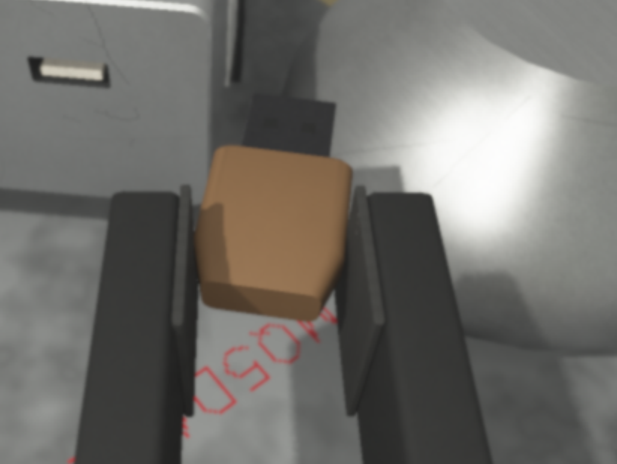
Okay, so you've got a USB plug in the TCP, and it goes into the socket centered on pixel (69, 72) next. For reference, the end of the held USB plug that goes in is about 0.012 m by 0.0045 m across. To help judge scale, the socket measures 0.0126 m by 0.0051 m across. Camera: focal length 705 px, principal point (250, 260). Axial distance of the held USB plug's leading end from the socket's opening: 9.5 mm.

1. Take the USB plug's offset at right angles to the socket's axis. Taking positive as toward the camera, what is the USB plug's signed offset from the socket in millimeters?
+11.6 mm
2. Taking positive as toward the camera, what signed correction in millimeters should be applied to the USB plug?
-11.6 mm
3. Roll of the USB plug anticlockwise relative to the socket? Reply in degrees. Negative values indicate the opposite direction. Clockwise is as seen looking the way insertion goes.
2
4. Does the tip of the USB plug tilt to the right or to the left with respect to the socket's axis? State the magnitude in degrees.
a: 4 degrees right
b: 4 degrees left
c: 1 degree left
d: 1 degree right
a
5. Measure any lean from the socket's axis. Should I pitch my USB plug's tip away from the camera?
Yes.
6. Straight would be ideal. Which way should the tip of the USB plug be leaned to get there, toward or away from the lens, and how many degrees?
Away from the lens, 3°
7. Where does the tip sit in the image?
(293, 108)
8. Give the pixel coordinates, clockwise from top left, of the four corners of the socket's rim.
(26, 56), (107, 63), (111, 88), (32, 81)
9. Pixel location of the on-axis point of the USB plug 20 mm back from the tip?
(274, 218)
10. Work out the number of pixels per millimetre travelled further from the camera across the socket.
4.9
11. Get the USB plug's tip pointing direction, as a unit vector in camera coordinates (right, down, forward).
[0.16, -0.82, 0.55]
